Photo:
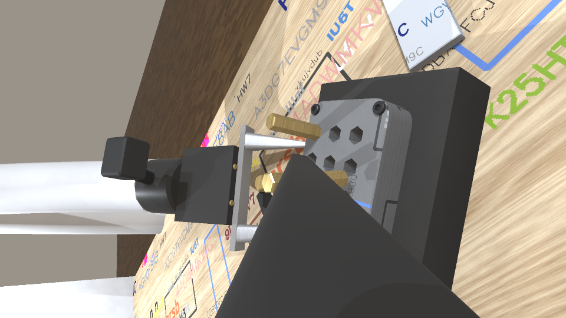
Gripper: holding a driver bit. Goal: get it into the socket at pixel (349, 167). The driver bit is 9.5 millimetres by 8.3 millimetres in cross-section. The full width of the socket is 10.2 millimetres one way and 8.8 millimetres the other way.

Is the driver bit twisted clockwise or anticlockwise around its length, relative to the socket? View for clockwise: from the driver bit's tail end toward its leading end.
clockwise

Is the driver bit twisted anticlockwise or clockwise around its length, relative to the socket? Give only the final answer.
clockwise

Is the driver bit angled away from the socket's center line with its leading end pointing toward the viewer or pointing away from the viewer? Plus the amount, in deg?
away, 2°

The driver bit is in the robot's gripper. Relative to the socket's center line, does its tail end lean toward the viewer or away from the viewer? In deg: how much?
toward, 2°

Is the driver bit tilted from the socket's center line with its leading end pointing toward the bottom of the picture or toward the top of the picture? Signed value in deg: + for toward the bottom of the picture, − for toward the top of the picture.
-8

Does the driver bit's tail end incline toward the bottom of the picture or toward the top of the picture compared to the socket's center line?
down

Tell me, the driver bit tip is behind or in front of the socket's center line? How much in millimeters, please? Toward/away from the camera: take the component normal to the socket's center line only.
in front, 3 mm

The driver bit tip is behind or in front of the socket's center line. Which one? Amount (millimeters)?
in front, 3 mm

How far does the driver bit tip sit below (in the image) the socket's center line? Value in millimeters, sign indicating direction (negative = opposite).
6

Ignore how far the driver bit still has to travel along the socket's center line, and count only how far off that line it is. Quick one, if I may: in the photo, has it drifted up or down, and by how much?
Down, 6 mm

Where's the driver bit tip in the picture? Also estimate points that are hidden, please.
(342, 178)

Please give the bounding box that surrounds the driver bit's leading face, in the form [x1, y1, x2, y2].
[336, 171, 348, 185]

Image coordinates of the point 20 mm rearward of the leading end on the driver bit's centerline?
(313, 180)

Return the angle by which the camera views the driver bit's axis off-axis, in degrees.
42°

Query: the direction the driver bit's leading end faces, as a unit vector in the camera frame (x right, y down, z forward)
[0.79, 0.00, 0.61]

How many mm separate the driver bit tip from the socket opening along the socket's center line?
8 mm

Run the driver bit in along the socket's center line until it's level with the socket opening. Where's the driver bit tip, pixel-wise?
(352, 180)

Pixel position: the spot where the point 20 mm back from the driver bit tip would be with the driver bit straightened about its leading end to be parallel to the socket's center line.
(312, 174)
